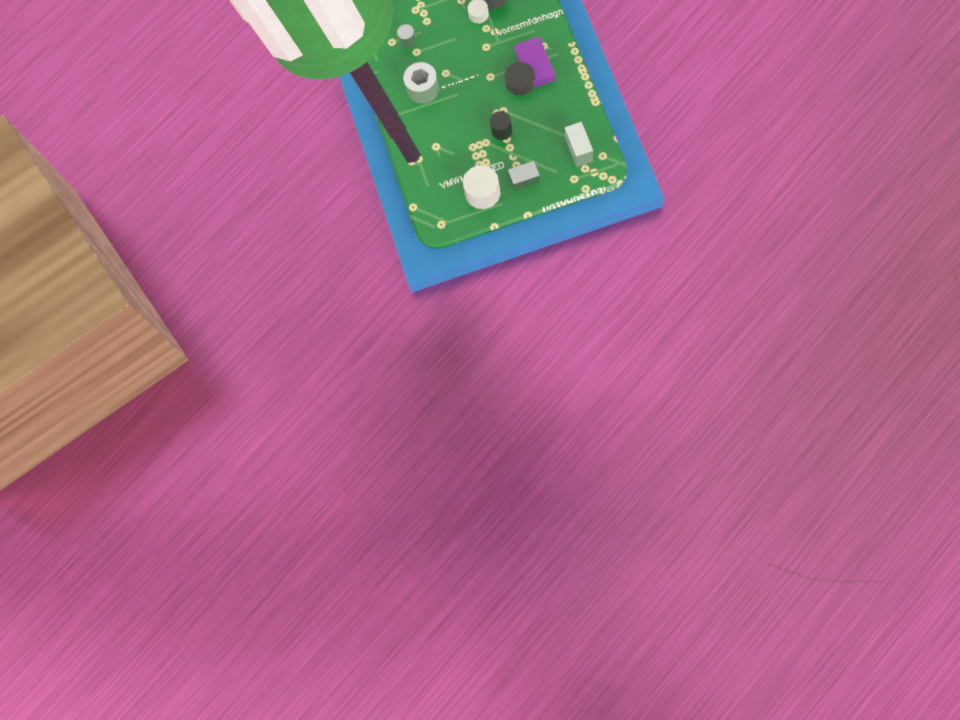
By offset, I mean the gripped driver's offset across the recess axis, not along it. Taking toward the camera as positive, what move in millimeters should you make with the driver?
-30.6 mm

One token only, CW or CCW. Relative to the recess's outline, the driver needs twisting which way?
CCW

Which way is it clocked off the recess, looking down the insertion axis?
Clockwise

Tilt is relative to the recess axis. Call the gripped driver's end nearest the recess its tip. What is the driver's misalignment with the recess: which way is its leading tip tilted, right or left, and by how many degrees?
Right, 7 degrees

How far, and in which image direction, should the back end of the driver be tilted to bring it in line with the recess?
7° to the right

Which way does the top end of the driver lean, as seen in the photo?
Left

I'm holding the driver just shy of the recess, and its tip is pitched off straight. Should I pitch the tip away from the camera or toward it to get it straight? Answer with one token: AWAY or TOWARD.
AWAY
